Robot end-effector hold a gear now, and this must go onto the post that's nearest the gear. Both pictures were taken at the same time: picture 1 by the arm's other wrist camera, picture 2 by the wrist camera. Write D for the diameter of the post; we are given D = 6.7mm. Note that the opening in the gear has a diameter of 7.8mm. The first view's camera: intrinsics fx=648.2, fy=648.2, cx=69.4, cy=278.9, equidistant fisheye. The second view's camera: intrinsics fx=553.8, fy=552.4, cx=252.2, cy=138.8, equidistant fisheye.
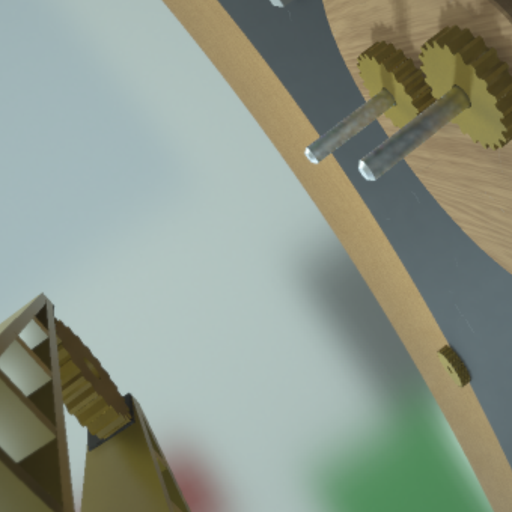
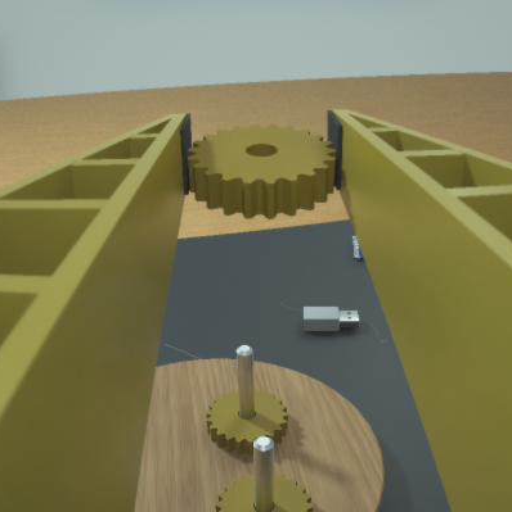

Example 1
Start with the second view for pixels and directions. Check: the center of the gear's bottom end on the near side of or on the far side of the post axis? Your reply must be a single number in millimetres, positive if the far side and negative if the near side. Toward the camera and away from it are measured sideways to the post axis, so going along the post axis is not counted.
0.0

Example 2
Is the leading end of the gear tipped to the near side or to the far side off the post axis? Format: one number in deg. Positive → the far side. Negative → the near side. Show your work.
If it were straight, the gear would be seen about 69° from end-on
It's seen about 63° from end-on
Its back end leans 69 - 63 = 6° to the near side, so its leading end points to the far side
So: 6
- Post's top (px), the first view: [363, 173]
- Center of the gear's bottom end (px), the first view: [92, 368]
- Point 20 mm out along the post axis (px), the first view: [305, 217]
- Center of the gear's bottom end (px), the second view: [262, 182]
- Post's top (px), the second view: [263, 441]
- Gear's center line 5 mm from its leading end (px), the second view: [262, 164]
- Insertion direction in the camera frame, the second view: [0.02, 0.96, 0.28]
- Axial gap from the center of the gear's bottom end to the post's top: 90.2 mm
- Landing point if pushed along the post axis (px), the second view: [265, 441]
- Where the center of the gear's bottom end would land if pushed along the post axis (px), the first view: [362, 171]
